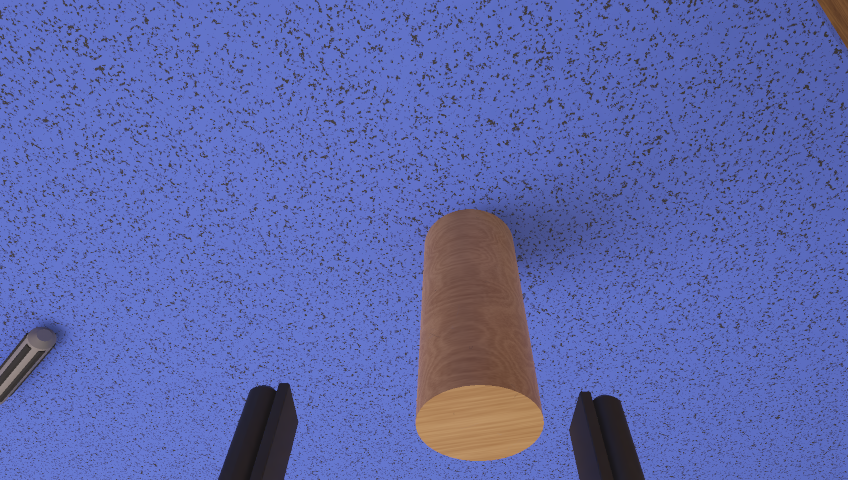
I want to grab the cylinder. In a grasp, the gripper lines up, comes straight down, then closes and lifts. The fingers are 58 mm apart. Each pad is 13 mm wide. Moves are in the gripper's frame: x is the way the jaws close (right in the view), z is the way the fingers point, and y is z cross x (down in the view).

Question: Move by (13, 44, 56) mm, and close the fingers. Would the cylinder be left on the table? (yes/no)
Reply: no

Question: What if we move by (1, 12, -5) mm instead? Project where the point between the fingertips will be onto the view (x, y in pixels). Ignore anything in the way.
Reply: (436, 460)

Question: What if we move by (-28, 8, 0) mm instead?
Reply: (305, 424)

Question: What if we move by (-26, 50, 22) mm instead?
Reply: (345, 443)
